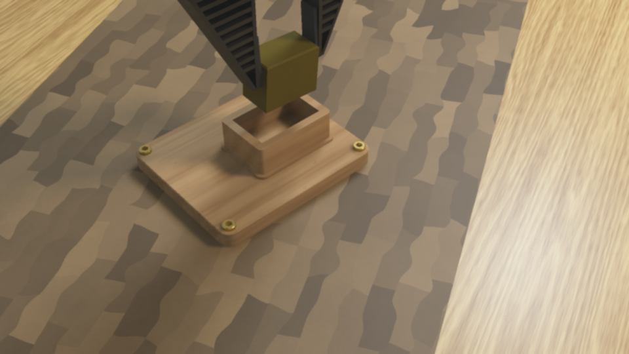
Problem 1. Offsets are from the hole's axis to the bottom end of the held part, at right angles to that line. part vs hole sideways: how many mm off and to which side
2 mm, right

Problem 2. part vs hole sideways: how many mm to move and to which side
2 mm, left

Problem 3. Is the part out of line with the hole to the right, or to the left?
right

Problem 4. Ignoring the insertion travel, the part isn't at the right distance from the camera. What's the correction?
Move it farther from the camera.

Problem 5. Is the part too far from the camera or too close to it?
Too close to the camera, by 4 mm.

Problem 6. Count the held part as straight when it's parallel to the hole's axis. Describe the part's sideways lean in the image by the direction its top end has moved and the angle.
Right, 4°

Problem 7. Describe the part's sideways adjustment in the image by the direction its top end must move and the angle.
Left, 4°
